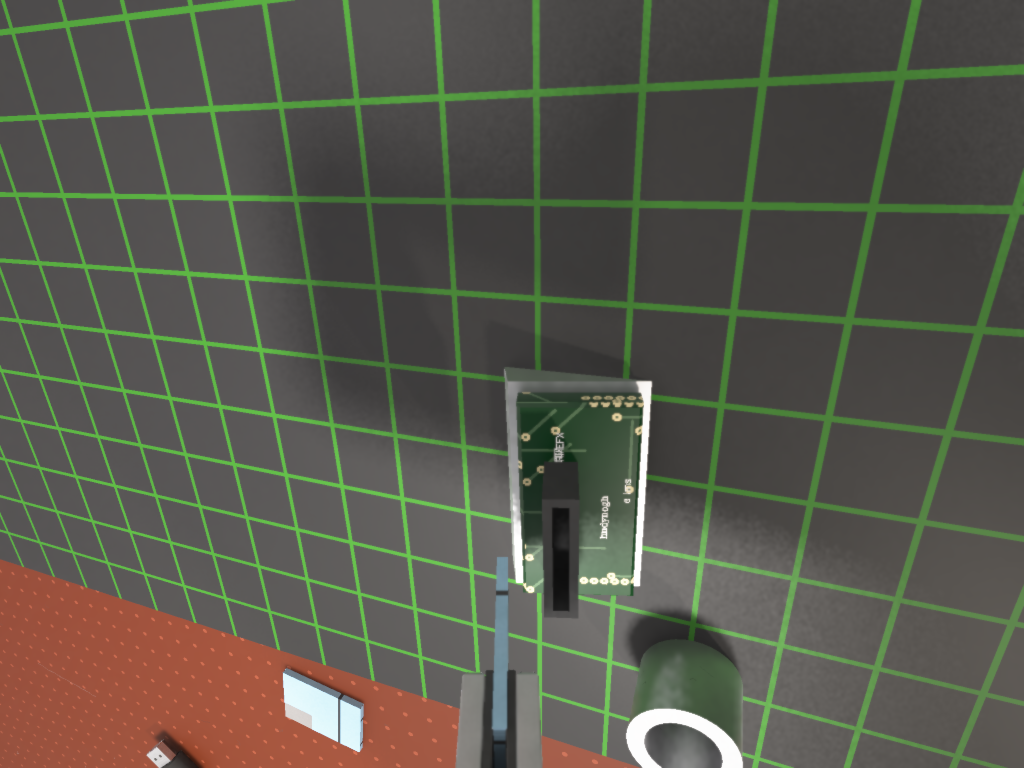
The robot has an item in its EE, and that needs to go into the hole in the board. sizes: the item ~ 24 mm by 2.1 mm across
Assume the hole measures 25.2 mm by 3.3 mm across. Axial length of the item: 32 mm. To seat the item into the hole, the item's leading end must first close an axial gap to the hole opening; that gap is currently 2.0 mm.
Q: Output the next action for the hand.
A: Tilt the item's tail end 5.0 degrees left and 8.6 degrees towards the camera, pivoting on its leading end. Roll it 2.5 degrees counterclockwise, as seen from its tail end. Move the item 10.9 mm right and 8.6 mm towards the camera. Then guide it straight in.
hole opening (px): (560, 561)
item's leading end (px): (503, 597)
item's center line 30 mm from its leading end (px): (500, 757)
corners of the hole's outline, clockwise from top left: (551, 507), (569, 507), (569, 611), (553, 610)
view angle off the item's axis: 51.8 degrees
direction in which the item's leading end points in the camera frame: [0.00, -0.53, 0.85]
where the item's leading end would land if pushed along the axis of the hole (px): (504, 590)
